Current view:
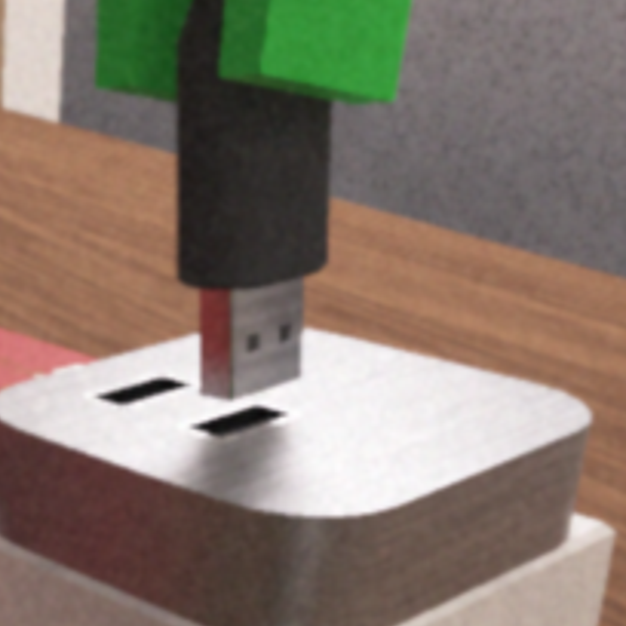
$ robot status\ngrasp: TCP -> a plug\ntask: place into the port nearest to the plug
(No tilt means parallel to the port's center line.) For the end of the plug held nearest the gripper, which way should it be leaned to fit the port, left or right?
right

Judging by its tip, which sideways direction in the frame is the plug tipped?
Right

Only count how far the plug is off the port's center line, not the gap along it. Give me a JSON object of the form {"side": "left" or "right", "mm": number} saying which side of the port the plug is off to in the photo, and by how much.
{"side": "right", "mm": 0.8}

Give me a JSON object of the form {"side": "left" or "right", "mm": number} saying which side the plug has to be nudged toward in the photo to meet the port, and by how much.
{"side": "left", "mm": 0.8}

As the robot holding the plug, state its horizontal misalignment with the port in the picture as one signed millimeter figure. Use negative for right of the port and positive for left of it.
-0.8 mm

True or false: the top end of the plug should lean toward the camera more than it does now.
True
